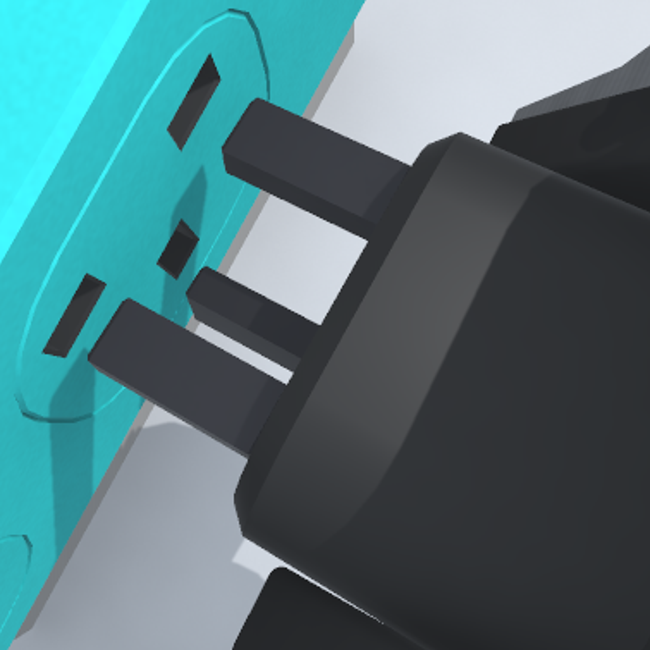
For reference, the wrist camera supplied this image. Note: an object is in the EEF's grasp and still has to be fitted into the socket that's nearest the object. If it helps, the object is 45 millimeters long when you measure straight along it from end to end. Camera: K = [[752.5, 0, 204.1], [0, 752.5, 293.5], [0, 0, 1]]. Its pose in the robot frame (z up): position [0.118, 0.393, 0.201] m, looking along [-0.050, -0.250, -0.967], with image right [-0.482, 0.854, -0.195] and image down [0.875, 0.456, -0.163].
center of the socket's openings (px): (162, 234)
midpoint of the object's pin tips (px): (188, 267)
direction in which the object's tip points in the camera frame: [-0.85, -0.46, 0.25]
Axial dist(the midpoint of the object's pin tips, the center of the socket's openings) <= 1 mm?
no
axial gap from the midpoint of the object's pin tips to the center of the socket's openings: 3.9 mm
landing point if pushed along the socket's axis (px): (156, 250)
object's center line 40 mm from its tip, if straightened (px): (574, 470)
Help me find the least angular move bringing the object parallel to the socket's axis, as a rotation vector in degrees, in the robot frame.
[0, 0, 0]
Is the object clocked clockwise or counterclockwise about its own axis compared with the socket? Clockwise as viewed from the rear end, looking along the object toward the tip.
clockwise
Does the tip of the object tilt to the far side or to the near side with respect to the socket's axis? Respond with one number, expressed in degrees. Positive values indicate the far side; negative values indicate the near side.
0
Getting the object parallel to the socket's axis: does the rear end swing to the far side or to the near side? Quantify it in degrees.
0°
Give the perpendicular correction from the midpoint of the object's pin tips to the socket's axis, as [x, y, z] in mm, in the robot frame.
[-1.6, 0.0, 0.6]
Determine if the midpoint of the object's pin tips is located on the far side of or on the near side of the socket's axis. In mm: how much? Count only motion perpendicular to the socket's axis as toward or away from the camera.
far side, 0.5 mm
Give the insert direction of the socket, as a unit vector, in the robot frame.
[0.00, -1.00, 0.00]
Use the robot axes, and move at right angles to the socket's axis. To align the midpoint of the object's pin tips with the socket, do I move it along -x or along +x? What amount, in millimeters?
-x, 1.6 mm
